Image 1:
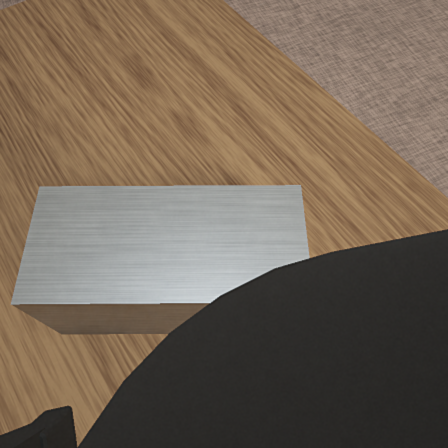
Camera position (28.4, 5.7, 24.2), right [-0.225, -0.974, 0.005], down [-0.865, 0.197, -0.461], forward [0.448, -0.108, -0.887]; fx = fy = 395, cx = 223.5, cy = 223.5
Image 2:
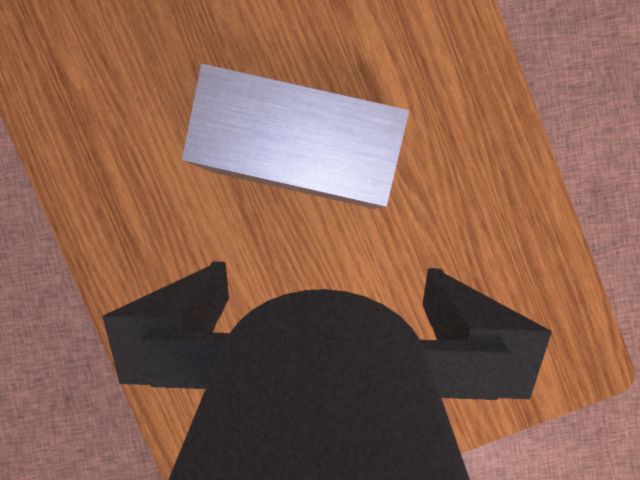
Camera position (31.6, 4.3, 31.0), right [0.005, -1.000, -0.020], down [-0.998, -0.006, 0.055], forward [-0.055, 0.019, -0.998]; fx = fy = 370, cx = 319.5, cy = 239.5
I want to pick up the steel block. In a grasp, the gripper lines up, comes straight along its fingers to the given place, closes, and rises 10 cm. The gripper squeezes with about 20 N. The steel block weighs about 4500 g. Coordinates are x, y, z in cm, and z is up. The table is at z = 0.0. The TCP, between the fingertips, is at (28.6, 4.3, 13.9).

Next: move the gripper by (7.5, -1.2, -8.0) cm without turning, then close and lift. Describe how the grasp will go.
A finger hits the steel block on the way in.

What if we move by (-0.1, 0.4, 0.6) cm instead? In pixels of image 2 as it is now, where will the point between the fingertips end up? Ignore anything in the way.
(317, 288)

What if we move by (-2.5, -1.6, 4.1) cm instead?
(369, 374)
